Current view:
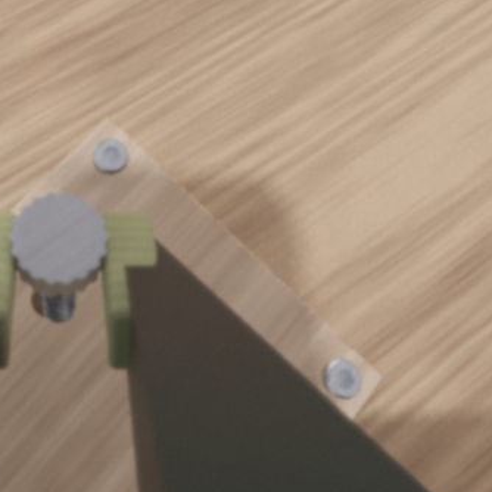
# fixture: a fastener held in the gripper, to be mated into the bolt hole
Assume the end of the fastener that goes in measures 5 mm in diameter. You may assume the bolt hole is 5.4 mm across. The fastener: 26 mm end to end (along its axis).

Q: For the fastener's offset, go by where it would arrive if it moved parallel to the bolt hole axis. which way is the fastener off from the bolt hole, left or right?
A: right
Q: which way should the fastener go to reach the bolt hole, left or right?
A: left
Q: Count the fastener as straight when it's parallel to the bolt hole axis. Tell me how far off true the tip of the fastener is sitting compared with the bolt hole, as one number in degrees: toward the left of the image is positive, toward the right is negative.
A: -7°
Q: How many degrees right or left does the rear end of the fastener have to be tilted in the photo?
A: 7° right.
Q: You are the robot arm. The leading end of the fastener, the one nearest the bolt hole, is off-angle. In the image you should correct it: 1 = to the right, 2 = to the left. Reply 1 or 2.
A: 2
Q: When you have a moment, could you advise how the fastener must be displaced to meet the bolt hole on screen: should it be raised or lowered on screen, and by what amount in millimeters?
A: Raised, 2 mm
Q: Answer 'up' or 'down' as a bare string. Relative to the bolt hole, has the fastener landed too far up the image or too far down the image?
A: down
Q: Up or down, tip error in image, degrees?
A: Down 14°
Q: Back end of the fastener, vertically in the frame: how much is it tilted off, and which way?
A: 14°, up
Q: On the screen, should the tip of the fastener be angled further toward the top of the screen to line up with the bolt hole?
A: Yes
